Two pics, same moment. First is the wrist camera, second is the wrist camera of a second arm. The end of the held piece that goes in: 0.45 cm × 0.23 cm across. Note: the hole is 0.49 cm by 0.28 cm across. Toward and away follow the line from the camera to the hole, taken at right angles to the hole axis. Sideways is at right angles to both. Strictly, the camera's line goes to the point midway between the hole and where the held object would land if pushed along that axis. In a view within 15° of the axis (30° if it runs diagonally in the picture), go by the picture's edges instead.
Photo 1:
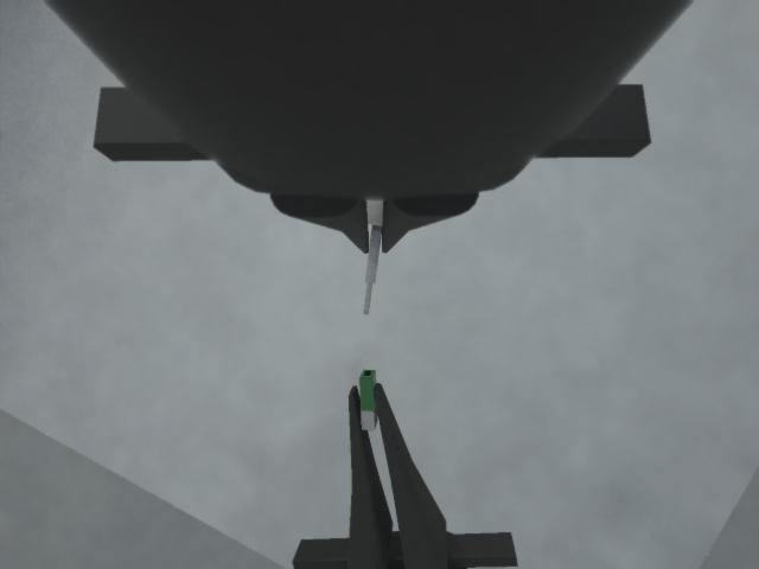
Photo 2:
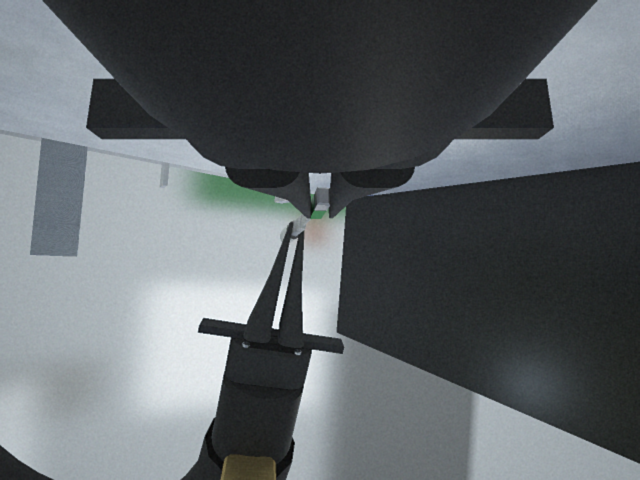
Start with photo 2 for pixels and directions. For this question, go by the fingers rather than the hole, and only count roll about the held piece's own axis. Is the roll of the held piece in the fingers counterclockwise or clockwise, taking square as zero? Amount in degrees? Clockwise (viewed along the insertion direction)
0°
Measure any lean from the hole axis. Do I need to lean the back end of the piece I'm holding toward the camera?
No.
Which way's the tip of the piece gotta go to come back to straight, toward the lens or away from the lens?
Toward
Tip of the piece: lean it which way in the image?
Left
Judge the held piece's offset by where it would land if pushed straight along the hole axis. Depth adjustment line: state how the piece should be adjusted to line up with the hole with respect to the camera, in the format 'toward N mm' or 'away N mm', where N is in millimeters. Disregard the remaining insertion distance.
toward 4.0 mm
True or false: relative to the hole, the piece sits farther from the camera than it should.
True
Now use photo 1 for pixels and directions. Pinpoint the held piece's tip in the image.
[366, 313]
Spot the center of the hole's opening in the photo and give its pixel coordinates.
[367, 373]
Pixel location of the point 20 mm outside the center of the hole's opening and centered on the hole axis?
[365, 326]
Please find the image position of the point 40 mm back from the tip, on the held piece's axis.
[378, 213]
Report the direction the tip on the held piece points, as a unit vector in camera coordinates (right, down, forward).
[-0.13, 0.96, 0.24]
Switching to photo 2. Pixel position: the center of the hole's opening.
[315, 211]
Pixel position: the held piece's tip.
[309, 216]
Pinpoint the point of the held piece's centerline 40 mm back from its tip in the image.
[292, 231]
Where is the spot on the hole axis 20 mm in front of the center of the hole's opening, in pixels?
[309, 221]
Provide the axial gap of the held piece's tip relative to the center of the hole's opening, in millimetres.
24.2 mm
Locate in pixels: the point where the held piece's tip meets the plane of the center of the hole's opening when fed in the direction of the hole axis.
[316, 203]
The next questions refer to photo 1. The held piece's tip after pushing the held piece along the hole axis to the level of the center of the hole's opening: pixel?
[368, 368]
